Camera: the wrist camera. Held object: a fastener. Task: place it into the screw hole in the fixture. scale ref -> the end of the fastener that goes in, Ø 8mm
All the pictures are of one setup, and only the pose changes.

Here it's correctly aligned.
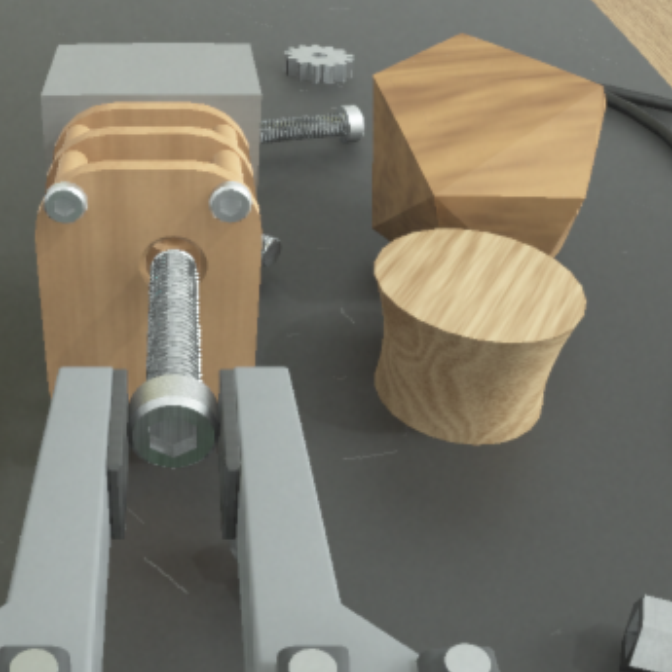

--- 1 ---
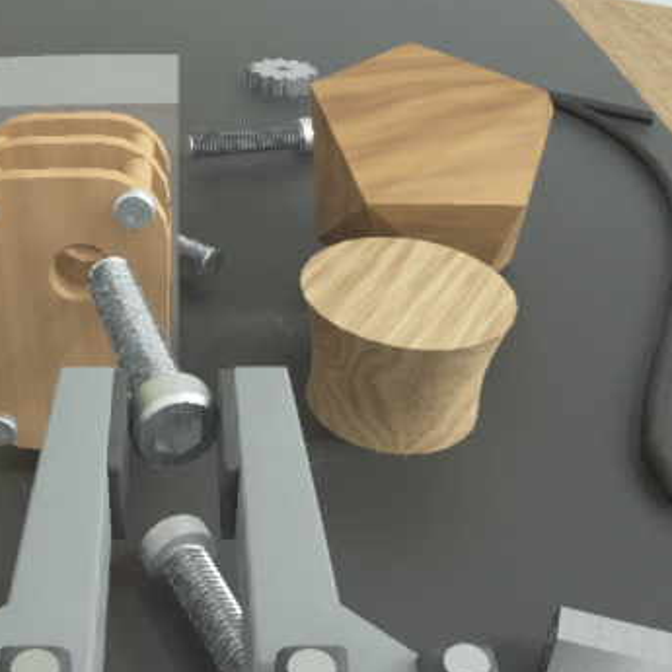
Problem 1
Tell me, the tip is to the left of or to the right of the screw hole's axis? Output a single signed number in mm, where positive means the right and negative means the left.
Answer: 4.7
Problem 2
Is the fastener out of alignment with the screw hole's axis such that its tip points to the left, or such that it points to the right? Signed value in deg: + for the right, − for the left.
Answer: -15
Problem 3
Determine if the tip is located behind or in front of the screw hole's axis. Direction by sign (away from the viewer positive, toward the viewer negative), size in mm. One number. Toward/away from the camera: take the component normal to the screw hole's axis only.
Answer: -1.3

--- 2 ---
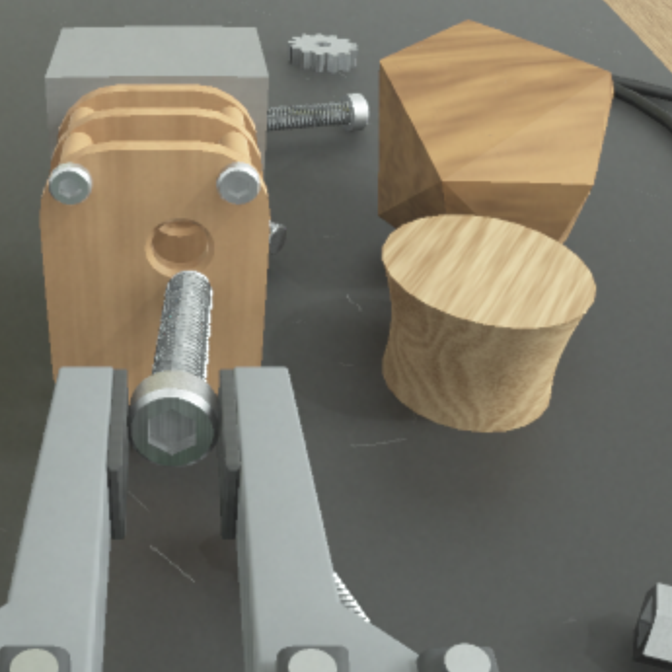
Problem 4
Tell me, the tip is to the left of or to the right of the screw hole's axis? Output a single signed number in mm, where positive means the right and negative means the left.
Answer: 1.4
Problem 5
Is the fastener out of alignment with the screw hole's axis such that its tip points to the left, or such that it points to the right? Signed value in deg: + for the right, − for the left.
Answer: 4
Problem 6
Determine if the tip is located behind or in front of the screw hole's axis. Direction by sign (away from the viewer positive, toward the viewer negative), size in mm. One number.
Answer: 7.8

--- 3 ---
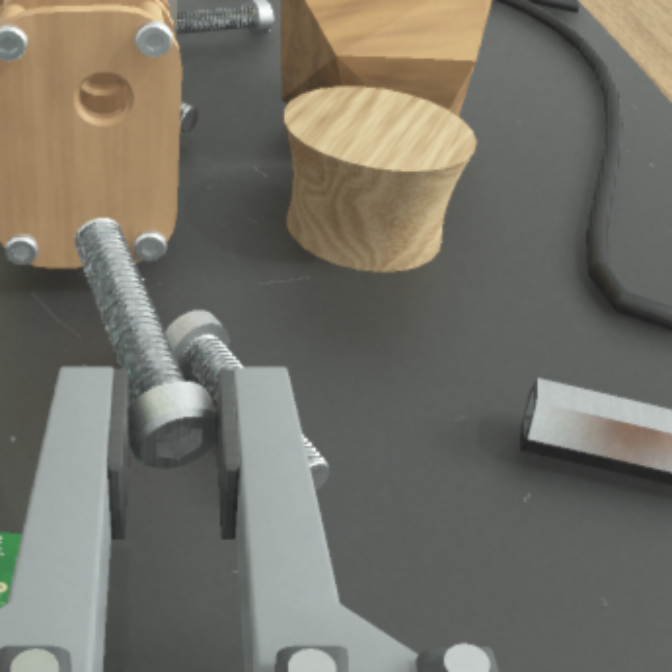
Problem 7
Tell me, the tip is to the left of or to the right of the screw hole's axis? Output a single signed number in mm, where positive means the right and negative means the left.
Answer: -2.2
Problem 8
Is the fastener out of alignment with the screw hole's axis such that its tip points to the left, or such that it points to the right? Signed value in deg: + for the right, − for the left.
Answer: -13
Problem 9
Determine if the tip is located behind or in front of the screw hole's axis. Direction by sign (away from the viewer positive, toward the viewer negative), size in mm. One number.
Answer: 7.1

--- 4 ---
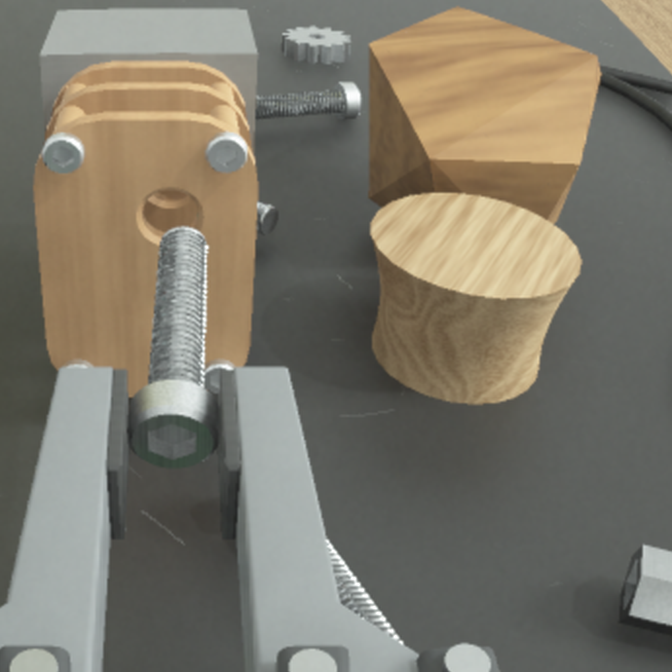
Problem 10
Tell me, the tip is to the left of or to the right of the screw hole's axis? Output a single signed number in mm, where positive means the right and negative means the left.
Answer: 2.1
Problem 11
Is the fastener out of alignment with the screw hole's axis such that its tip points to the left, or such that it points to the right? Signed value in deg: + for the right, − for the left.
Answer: 2
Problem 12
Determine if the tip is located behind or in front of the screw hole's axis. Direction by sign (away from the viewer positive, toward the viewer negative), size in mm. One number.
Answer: 1.4

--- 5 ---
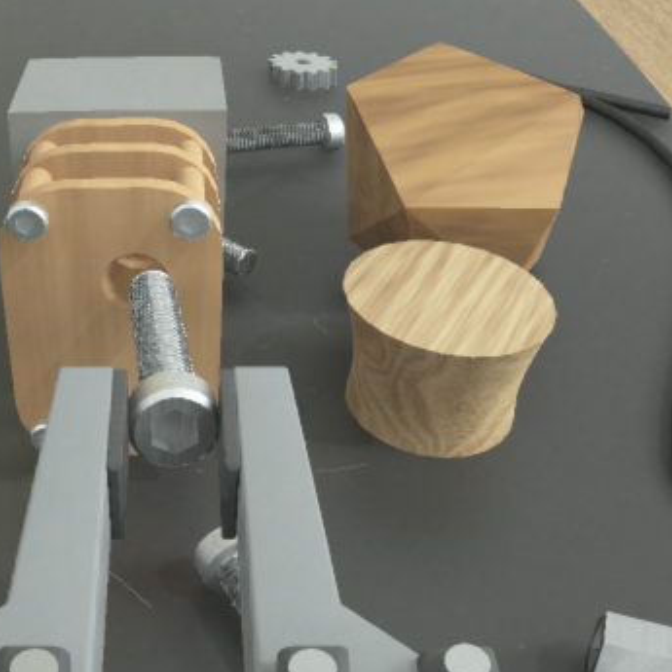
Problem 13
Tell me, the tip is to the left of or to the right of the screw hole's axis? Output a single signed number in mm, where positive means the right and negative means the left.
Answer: 2.8
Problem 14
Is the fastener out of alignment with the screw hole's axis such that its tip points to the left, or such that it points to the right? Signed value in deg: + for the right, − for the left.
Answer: -5
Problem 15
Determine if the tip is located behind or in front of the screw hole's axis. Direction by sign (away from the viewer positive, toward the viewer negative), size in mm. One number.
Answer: 0.9

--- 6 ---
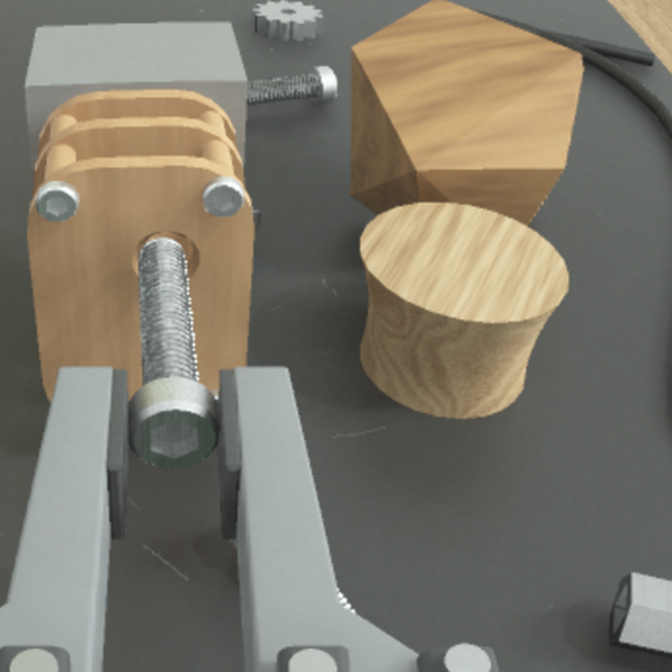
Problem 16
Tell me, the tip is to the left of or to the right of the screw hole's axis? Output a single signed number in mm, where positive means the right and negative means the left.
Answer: -0.7
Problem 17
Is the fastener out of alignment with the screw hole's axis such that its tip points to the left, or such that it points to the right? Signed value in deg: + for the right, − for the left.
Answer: 0
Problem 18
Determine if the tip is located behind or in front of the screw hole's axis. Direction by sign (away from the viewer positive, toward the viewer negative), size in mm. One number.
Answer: -1.9

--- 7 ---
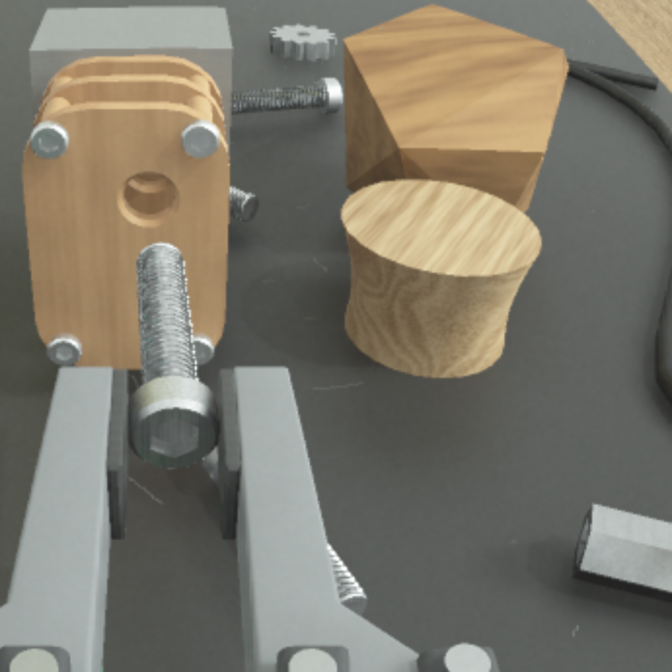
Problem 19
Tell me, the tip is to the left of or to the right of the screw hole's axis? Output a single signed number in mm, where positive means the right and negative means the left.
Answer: 2.3
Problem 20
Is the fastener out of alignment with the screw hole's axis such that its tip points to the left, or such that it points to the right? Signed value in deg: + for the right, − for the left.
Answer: -3
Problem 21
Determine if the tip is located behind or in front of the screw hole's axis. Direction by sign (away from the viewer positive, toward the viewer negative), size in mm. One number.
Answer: 1.4
